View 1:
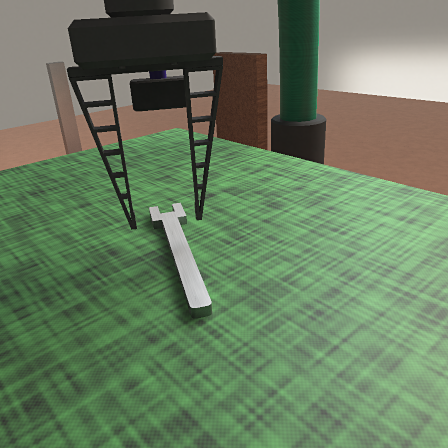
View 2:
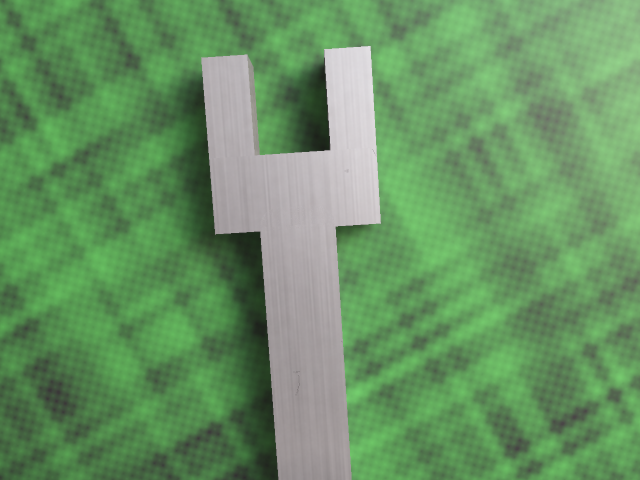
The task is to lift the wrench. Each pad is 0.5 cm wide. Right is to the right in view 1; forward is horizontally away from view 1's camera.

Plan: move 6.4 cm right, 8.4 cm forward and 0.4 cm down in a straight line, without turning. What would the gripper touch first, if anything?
Nothing
